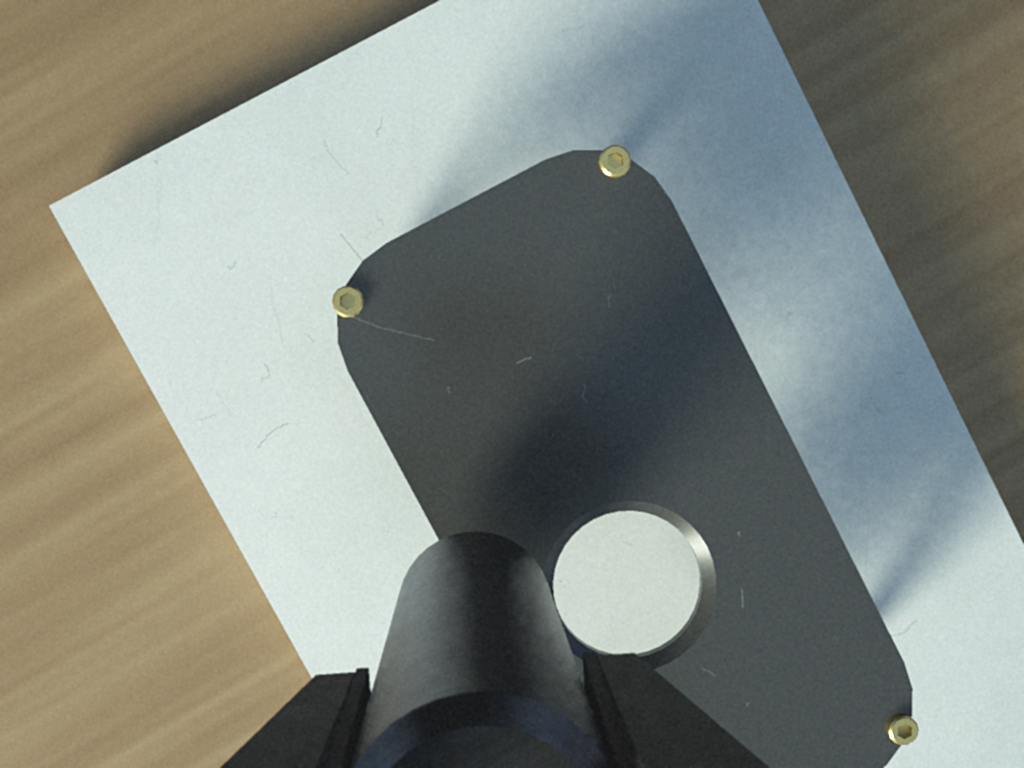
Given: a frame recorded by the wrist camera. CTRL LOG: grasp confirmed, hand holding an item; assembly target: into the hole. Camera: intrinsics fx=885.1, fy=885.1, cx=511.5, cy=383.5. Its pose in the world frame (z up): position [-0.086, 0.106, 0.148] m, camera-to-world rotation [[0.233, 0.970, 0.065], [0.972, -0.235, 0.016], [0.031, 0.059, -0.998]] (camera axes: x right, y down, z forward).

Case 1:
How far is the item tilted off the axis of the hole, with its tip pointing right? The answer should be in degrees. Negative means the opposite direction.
-1

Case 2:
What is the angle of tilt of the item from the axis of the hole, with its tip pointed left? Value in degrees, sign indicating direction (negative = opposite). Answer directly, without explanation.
1

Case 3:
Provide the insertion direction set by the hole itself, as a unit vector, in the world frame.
[0.00, 0.00, -1.00]

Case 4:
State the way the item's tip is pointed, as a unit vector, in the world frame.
[0.02, -0.02, -1.00]

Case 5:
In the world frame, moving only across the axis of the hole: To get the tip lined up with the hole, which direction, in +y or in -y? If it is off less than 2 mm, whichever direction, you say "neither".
+y

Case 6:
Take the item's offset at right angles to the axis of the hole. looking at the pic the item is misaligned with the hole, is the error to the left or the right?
to the left

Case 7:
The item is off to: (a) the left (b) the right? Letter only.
a

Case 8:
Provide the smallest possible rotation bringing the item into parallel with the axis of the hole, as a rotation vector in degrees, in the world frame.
[1, 1, 0]

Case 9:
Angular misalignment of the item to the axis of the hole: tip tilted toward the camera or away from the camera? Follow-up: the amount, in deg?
away, 1°

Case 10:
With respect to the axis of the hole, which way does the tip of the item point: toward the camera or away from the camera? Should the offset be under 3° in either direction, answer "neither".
neither
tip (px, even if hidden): (474, 603)
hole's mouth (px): (629, 587)
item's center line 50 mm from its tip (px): (478, 746)
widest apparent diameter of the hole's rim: 150 px
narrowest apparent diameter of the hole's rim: 146 px
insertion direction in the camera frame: [-0.03, -0.06, 1.00]
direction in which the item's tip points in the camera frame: [-0.05, -0.04, 1.00]
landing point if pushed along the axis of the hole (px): (475, 589)
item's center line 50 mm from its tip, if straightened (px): (469, 758)
